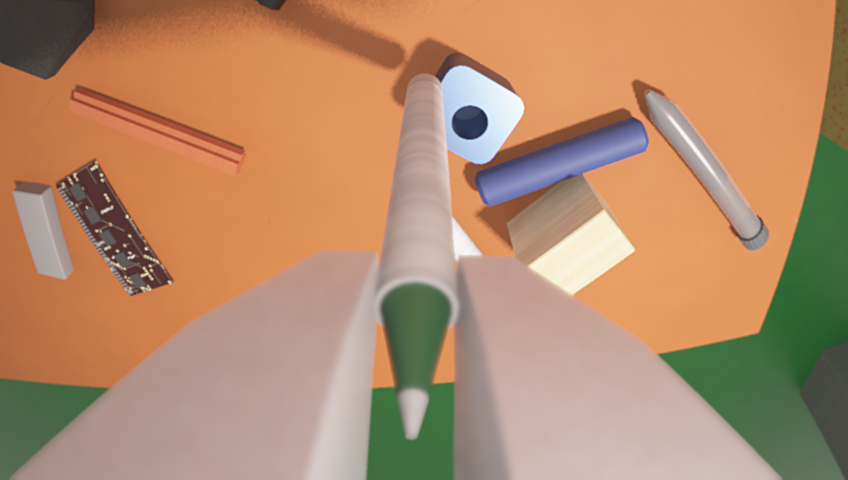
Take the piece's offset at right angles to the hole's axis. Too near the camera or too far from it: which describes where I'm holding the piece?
Too near the camera.
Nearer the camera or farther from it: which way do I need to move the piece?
Farther from it.
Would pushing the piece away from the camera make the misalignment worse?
No
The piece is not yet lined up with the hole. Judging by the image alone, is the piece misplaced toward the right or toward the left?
Toward the left
